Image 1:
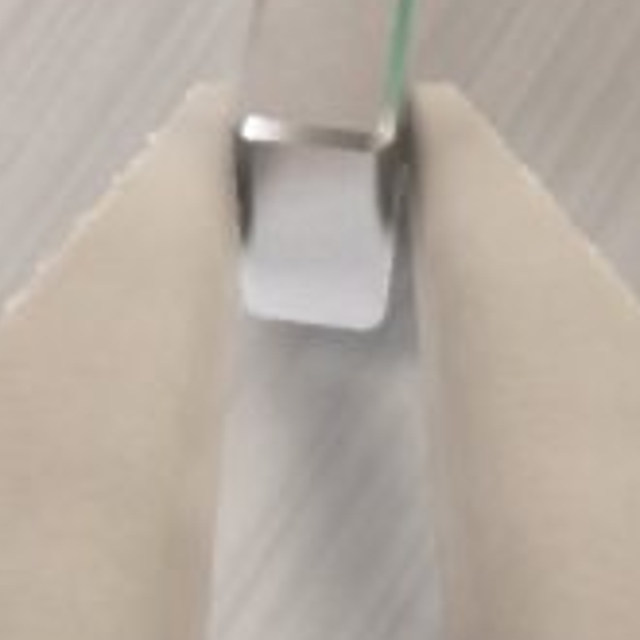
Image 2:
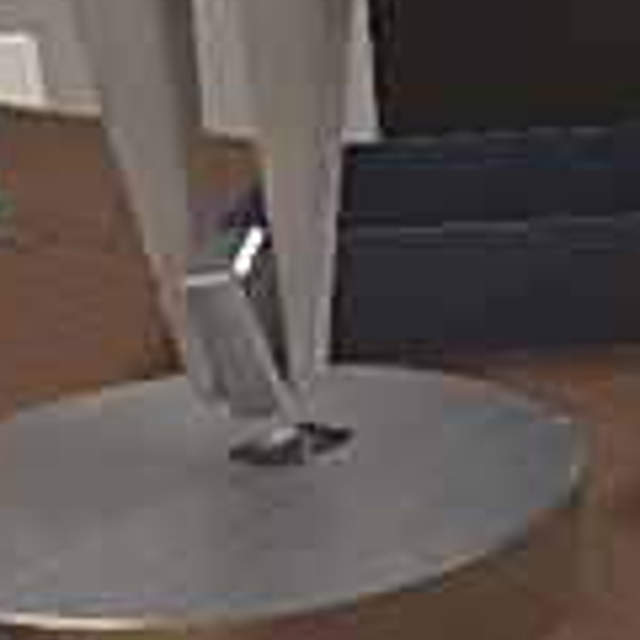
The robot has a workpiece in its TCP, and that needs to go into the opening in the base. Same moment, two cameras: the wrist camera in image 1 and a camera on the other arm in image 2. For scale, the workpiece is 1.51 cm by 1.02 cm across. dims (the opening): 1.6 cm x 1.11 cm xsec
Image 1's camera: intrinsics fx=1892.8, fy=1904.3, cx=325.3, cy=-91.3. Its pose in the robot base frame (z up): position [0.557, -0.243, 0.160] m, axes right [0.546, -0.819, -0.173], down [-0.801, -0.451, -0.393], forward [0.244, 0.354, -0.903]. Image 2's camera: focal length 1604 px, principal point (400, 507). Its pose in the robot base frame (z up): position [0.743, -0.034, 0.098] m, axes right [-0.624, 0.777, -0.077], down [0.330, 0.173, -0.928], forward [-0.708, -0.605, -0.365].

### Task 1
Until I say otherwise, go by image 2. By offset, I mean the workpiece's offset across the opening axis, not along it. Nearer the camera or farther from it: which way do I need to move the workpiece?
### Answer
Nearer the camera.

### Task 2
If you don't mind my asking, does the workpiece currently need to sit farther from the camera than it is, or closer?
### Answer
closer

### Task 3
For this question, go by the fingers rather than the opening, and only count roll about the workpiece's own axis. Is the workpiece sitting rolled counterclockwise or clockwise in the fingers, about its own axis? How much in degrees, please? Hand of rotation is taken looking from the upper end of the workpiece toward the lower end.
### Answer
8° clockwise

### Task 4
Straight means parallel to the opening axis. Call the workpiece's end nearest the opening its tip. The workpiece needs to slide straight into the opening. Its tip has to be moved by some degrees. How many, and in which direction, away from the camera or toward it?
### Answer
13 degrees, toward the camera.

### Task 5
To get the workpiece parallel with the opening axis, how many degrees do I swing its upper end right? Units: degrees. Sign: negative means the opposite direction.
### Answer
12

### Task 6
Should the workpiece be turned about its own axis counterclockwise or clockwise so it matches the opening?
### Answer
clockwise
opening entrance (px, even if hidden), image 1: (293, 161)
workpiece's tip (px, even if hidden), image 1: (326, 235)
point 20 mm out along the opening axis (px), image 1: (238, 81)
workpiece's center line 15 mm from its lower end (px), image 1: (326, 125)
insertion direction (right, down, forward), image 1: [0.17, 0.39, 0.90]
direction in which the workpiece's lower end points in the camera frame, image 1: [0.00, 0.63, 0.78]
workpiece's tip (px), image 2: (272, 393)
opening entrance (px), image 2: (292, 445)
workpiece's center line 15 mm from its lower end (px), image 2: (241, 312)
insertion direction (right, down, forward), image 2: [0.08, 0.93, 0.37]
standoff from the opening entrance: 6.2 mm
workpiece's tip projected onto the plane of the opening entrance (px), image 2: (276, 430)
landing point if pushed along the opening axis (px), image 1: (340, 254)

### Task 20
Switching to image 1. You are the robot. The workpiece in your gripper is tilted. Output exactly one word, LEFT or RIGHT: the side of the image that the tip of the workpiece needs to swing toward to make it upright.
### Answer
RIGHT

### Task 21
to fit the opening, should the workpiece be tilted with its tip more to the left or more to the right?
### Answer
right
